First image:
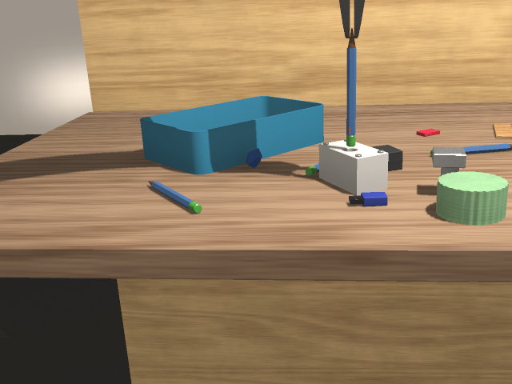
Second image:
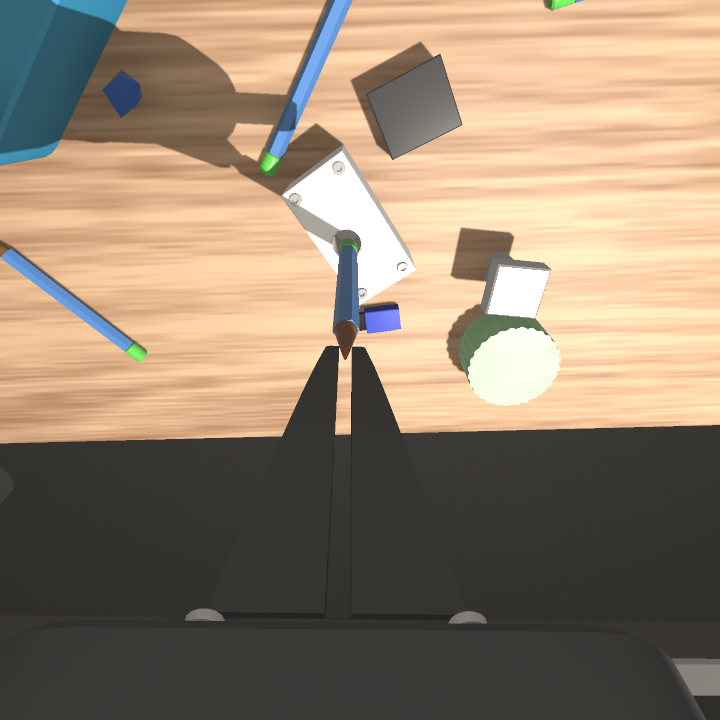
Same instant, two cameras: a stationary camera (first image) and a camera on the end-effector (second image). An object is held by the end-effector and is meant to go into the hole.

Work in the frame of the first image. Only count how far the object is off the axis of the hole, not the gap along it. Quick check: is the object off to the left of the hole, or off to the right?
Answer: It's off to the right.
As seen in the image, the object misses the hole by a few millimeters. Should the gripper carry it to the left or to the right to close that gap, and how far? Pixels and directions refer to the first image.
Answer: To the left, 1.0 mm
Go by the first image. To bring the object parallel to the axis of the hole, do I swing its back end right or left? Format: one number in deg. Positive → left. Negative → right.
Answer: 0
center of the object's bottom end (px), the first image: (350, 145)
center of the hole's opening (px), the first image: (349, 149)
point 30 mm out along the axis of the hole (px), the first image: (350, 120)
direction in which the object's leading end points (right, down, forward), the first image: [0.04, 0.94, 0.33]
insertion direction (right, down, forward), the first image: [0.04, 0.94, 0.33]
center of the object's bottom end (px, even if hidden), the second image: (348, 246)
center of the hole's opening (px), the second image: (346, 244)
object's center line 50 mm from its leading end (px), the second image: (347, 280)
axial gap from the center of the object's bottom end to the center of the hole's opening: 3.7 mm
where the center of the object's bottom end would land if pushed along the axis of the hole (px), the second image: (348, 244)
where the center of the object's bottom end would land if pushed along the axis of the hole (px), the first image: (350, 149)
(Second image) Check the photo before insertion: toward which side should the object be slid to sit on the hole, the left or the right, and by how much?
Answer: The left, 1.0 mm
